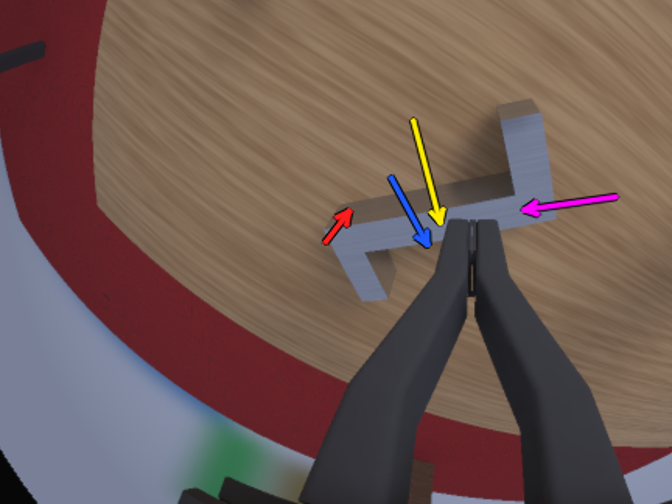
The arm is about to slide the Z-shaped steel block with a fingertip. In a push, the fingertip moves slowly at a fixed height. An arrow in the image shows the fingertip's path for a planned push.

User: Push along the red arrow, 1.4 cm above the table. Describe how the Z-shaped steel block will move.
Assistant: It slides, and turns clockwise by about 10° (seen from above).
